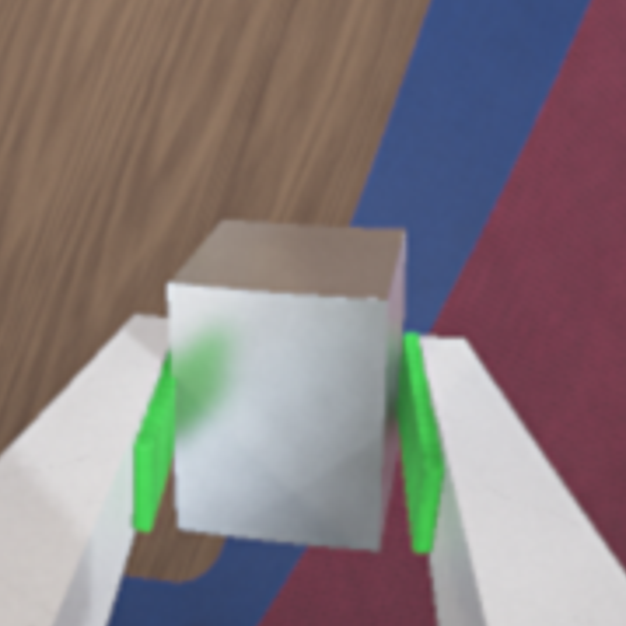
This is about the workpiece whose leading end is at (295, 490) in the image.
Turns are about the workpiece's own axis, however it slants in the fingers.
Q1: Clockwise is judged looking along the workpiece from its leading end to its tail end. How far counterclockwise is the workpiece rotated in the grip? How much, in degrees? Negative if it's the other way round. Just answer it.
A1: +8.5
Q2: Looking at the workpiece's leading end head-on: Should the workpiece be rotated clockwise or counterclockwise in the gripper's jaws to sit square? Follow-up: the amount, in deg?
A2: 8.5° clockwise
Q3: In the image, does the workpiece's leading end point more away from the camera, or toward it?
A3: away
